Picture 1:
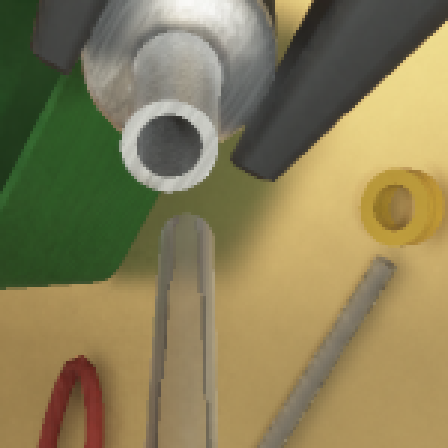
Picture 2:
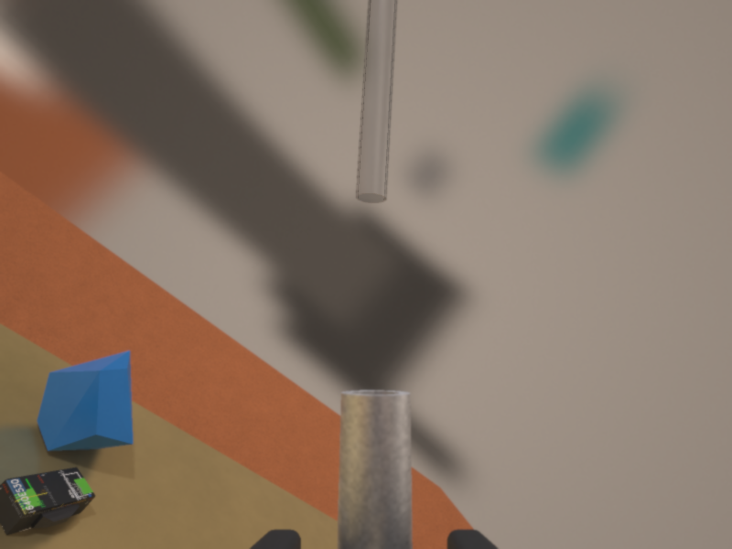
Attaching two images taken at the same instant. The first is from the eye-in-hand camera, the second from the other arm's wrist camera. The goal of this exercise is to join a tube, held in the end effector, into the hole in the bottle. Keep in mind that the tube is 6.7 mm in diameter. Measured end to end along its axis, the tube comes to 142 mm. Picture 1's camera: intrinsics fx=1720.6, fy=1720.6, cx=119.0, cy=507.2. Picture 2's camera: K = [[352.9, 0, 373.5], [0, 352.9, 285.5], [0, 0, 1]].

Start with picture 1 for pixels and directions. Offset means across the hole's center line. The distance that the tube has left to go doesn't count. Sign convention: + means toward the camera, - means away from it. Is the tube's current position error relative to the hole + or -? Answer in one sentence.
The error is +.
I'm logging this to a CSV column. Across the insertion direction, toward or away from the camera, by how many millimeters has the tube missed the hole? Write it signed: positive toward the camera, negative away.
4.1
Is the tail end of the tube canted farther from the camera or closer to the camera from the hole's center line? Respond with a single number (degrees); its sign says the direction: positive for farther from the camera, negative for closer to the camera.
-8
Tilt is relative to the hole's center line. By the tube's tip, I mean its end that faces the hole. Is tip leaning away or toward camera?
away
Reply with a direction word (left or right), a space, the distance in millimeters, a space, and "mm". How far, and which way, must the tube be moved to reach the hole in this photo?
left 3.4 mm
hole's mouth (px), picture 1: (169, 146)
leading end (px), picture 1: (186, 239)
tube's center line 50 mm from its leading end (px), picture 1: (183, 386)
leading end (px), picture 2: (371, 198)
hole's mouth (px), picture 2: (375, 392)
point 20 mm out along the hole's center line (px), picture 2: (376, 297)
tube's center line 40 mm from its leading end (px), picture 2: (381, 26)
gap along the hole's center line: 0.0407 m
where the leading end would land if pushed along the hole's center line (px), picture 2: (368, 394)
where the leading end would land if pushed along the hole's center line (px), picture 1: (195, 121)
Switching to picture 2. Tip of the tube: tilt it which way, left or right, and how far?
3° to the right
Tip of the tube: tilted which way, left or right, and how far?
3° to the left
